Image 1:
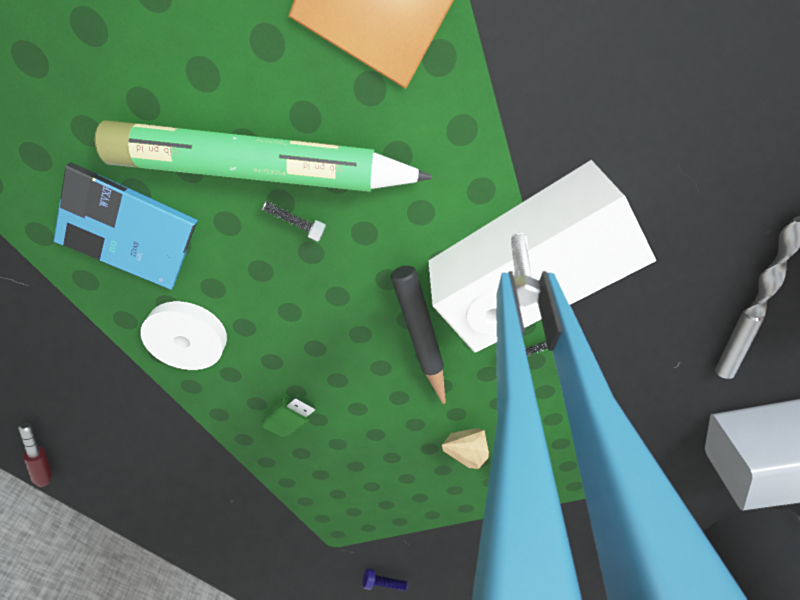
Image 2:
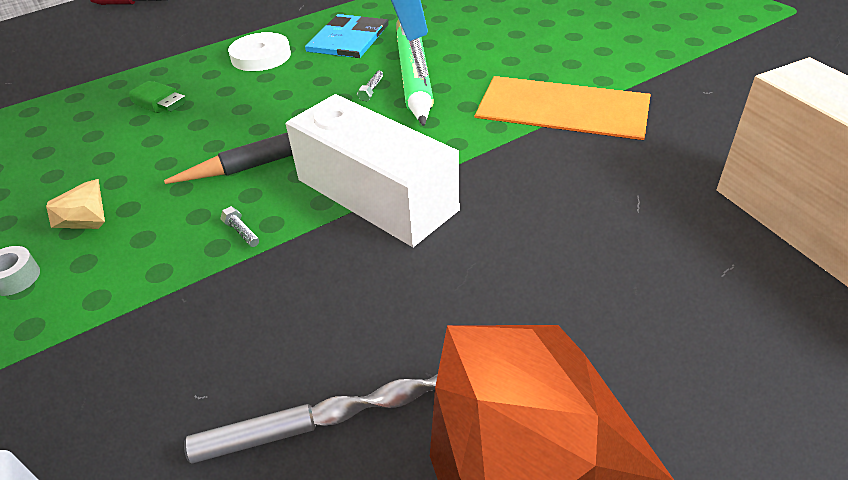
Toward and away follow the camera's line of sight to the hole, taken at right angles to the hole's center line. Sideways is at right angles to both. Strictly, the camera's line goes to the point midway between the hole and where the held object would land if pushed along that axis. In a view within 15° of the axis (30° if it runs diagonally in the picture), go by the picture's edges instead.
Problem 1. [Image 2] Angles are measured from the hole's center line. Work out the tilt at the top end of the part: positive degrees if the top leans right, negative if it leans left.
-10°
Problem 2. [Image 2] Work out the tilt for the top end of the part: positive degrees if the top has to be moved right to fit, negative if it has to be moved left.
+10°
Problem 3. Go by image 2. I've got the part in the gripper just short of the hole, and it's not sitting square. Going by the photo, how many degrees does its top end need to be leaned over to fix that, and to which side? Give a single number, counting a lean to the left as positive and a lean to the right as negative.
-10°
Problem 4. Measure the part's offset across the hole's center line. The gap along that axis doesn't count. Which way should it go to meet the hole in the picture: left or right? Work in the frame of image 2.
Left
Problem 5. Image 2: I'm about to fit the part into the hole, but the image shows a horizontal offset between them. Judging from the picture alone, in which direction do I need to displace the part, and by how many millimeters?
Left, 42.4 mm.
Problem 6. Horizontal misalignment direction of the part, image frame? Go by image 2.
right
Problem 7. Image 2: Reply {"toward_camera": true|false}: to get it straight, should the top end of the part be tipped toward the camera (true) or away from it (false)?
{"toward_camera": true}
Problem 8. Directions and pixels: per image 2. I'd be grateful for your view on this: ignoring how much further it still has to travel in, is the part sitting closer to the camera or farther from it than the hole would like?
farther
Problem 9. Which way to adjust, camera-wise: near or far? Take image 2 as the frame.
Near.
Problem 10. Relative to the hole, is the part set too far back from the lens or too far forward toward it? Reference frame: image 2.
Too far back from the lens, 3.1 mm.
